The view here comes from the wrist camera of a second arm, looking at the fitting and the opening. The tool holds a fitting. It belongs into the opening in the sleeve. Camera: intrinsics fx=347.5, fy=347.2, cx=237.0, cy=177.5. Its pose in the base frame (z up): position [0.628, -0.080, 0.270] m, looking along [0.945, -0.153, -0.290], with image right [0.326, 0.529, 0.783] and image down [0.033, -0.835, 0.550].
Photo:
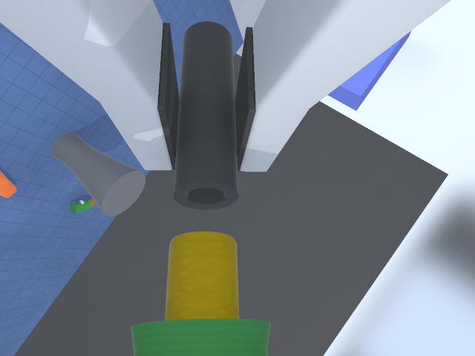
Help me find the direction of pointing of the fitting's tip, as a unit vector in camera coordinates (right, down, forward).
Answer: [-0.03, -0.88, 0.47]

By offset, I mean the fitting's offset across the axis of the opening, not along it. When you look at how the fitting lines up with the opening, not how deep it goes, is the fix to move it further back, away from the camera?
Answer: Yes

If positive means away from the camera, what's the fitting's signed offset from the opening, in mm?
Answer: -25.3 mm

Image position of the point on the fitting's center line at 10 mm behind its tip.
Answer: x=201, y=343

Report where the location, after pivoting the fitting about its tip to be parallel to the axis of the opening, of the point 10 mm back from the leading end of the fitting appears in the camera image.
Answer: x=201, y=343

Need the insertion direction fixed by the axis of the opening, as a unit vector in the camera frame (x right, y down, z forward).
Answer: [-0.03, -0.88, 0.47]

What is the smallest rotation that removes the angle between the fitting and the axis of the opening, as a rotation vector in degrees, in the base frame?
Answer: [0, 0, 0]

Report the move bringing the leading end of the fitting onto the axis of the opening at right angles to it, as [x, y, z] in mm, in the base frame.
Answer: [20.8, -14.5, -1.3]

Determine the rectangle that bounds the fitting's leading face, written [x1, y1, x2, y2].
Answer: [169, 230, 236, 251]

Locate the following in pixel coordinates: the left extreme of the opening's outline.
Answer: x=186, y=196

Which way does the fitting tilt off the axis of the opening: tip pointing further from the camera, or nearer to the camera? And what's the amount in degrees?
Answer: 0°

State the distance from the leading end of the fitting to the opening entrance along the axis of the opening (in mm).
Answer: 17.3 mm

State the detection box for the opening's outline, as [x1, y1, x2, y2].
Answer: [186, 188, 225, 204]

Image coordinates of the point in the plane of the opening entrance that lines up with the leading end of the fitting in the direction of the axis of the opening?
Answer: x=205, y=115

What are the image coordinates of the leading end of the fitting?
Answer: x=203, y=242
